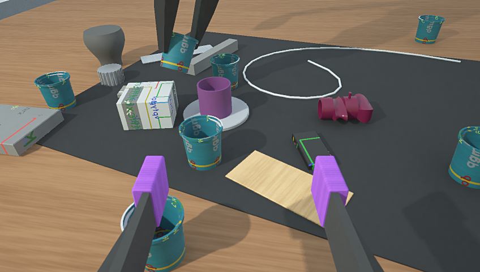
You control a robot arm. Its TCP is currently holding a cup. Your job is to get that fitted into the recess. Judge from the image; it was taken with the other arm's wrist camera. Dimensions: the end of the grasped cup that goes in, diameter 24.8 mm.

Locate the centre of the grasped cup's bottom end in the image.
[173, 69]

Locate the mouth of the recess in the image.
[213, 83]

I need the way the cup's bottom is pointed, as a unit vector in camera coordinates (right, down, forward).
[-0.25, 0.96, 0.12]

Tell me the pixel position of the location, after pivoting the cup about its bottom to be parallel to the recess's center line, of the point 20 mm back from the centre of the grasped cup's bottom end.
[170, 48]

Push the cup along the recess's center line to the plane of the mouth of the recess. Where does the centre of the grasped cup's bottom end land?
[175, 76]

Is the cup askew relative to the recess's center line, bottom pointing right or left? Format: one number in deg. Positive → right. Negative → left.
-21

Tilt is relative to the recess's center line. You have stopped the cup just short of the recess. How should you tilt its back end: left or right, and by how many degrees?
Left, 21°

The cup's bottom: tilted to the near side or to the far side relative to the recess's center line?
near side

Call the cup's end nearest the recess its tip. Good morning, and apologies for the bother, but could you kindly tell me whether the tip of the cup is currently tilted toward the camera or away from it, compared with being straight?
Toward

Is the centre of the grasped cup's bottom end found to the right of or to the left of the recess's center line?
left

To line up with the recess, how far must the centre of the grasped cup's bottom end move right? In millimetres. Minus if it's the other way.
+33

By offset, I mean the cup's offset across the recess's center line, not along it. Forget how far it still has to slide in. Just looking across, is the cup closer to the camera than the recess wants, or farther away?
farther away
